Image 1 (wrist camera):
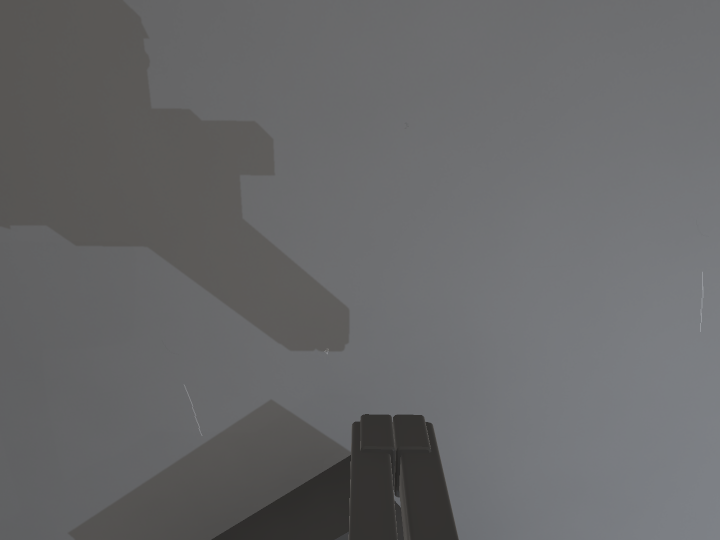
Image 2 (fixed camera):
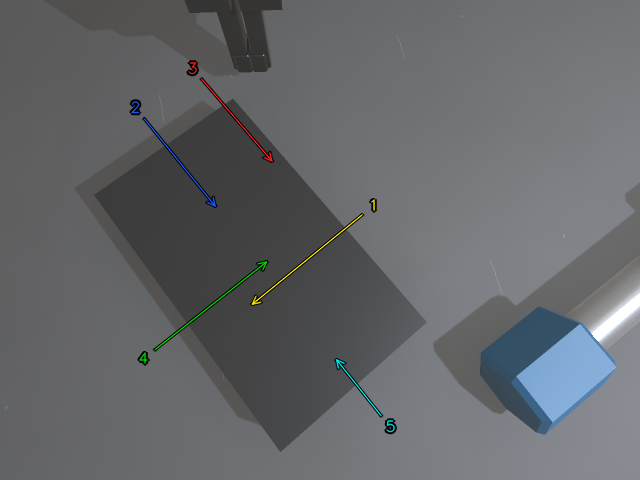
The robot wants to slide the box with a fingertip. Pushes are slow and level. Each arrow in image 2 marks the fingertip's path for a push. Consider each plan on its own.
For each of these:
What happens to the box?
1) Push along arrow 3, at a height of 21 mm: It slides, and turns clockwise by about 15° (seen from above).
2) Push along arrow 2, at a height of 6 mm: It slides along with almost no turn.
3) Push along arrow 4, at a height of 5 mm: It slides along with almost no turn.
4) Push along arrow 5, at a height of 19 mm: It slides along with almost no turn.
